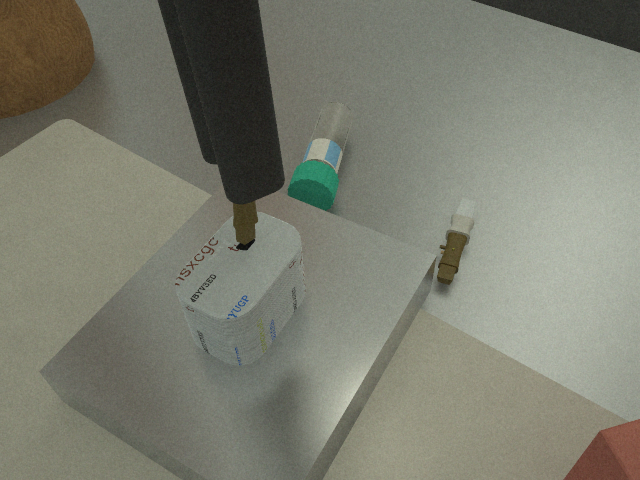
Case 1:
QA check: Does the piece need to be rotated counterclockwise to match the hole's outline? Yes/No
Yes
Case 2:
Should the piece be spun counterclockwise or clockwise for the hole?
Counterclockwise
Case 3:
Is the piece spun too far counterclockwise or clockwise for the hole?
Clockwise
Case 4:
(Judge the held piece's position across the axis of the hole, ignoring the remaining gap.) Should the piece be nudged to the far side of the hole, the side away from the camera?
Yes
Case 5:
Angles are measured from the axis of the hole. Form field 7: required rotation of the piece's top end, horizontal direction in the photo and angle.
Left, 5°
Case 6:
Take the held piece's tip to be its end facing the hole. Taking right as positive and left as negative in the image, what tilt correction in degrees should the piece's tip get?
5°
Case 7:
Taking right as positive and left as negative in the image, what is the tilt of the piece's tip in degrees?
-5°
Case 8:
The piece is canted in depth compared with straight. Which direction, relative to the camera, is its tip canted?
Toward the camera
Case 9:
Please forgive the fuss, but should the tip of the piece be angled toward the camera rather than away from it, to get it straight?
No
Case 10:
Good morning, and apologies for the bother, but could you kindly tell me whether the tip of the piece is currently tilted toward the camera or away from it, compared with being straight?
Toward
